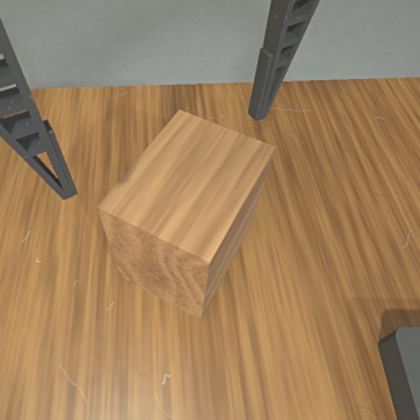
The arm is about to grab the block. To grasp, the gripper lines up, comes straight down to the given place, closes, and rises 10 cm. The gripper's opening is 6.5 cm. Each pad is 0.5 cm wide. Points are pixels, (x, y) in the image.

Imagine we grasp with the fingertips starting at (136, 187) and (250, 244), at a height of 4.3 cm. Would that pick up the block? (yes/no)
yes
